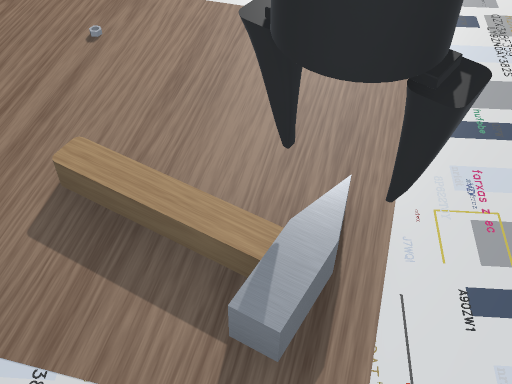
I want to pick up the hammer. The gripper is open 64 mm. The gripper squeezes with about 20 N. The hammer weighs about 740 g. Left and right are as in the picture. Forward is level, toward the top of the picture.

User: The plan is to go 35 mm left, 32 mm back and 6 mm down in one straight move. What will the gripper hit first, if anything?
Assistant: Nothing
